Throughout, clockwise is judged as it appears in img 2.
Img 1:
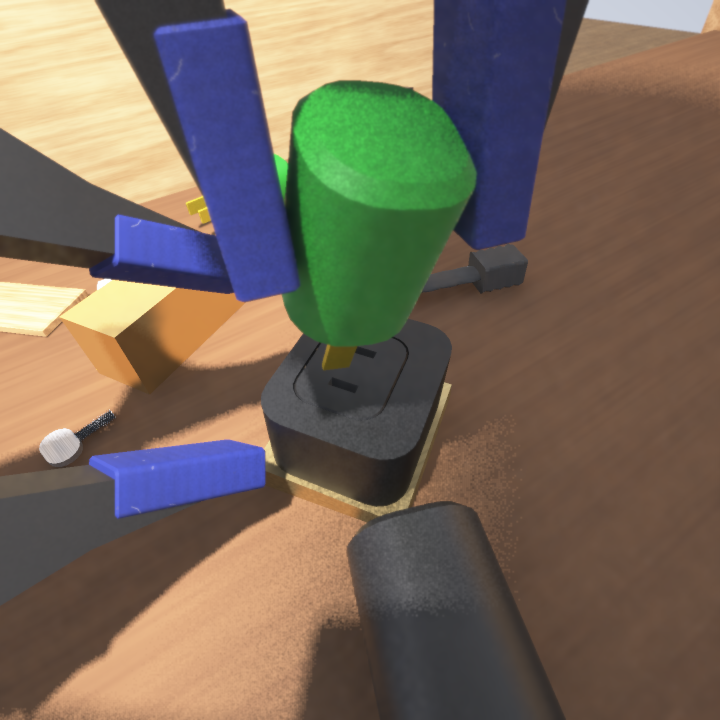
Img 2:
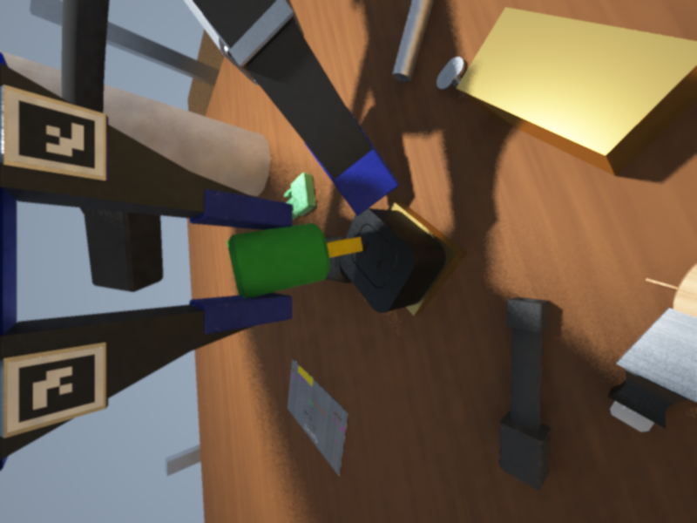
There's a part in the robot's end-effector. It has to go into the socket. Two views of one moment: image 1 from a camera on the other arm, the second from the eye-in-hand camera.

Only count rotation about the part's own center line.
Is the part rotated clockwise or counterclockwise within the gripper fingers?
clockwise
